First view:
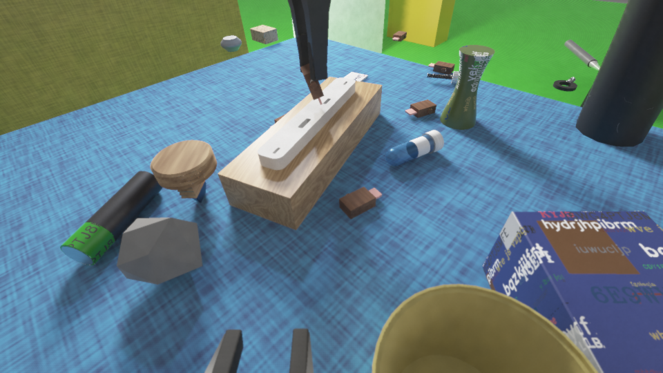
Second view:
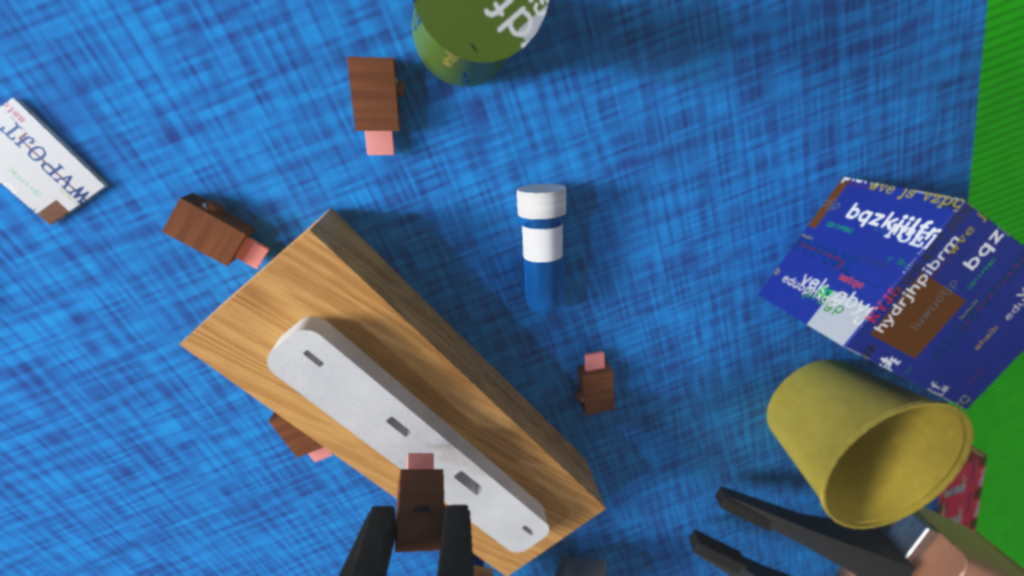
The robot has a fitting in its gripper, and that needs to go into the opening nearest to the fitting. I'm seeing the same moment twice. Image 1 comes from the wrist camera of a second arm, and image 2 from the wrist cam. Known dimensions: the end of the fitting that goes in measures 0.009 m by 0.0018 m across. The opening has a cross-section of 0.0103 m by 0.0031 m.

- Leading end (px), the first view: (320,101)
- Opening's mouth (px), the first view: (326,101)
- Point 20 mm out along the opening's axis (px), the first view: (325,78)
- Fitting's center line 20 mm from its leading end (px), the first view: (311,80)
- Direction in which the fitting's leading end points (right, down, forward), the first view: [0.30, 0.62, 0.73]
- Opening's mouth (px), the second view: (398,426)
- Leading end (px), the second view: (420,454)
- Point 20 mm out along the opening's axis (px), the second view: (393,469)
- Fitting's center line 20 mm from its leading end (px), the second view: (420,511)
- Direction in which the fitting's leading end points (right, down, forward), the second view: [-0.15, -0.63, 0.76]
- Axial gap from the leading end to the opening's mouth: 5 mm
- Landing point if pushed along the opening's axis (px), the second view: (421,444)
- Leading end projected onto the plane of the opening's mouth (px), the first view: (320,107)

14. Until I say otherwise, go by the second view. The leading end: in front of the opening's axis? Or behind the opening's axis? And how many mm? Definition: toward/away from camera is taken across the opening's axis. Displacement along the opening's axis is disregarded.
8 mm behind

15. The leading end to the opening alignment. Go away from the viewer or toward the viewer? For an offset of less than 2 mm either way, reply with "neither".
Toward

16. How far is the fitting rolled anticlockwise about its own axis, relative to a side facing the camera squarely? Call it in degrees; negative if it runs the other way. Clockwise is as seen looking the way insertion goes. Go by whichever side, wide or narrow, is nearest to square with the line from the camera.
-8

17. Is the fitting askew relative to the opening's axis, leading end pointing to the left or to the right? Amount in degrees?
3° left

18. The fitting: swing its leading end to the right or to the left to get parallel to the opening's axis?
Right

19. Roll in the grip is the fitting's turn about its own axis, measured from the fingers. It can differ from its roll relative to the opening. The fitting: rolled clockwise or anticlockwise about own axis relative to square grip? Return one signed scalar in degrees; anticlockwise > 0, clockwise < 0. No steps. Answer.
-13

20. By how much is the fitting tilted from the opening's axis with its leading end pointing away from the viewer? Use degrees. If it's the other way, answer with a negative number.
-16

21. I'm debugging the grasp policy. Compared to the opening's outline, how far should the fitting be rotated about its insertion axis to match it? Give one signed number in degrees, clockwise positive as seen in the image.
39°

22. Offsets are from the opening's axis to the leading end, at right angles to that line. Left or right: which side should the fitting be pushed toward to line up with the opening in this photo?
left

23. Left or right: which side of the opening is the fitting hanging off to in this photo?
right
